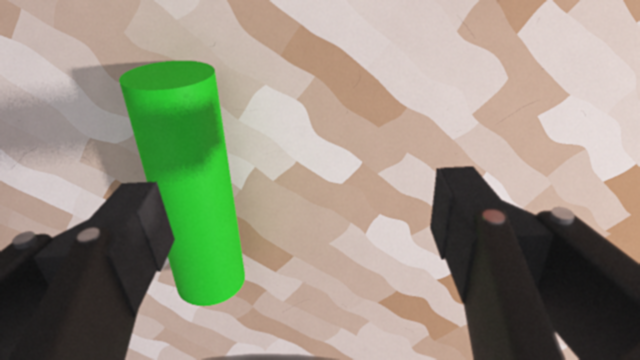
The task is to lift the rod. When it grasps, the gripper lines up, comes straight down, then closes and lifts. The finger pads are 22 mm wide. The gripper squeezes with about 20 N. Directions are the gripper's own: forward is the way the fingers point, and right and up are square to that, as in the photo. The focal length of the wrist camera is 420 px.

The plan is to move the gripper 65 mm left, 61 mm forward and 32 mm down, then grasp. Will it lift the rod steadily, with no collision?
No.

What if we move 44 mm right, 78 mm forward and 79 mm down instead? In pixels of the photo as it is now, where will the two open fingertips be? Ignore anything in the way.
(323, 238) and (467, 232)

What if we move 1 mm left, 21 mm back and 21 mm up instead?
(112, 194) and (459, 177)

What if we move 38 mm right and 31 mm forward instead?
(298, 154) and (520, 143)

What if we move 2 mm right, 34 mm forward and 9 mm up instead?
(194, 134) and (417, 122)
